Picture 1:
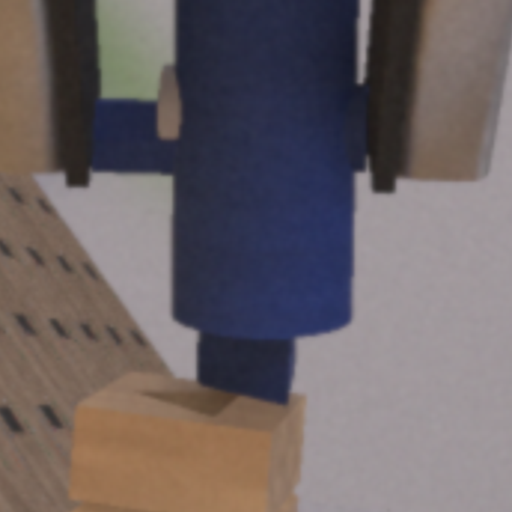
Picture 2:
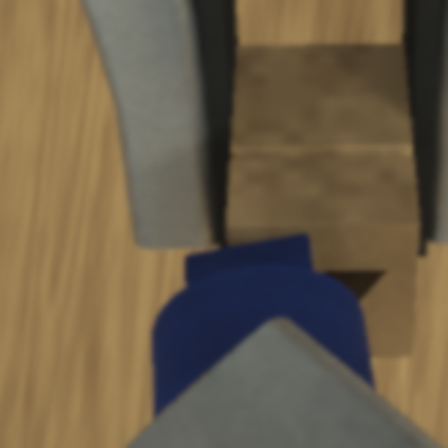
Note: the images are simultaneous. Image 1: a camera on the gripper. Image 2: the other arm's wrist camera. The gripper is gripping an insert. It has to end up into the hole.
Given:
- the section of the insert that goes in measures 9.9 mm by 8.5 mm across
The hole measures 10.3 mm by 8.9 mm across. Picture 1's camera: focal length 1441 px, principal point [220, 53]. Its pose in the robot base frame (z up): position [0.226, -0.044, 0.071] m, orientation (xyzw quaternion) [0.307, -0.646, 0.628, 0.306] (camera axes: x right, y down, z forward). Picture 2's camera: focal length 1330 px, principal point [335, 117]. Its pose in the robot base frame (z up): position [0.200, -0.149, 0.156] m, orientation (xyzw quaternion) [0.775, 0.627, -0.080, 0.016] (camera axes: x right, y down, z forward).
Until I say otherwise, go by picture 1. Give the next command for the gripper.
Tilt the insert's tail end 3.4° right and 4.8° away from the camera, pivoting on its tip. Twist it 8.2° clockwise, as seen from its tail end. Shift the insert 5.5 mm left and 4.5 mm toward the camera. Then push it straight in.
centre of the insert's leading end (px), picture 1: [260, 388]
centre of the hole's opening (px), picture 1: [196, 399]
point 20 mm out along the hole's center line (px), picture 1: [214, 167]
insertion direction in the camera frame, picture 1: [-0.08, 1.00, -0.01]
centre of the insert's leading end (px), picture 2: [252, 264]
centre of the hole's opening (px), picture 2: [324, 295]
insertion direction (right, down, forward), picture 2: [-0.02, -0.67, 0.75]
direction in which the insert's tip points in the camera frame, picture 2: [-0.11, -0.69, 0.71]
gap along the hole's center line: 0.4 mm
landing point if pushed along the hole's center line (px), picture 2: [253, 260]
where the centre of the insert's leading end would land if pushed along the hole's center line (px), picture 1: [259, 393]
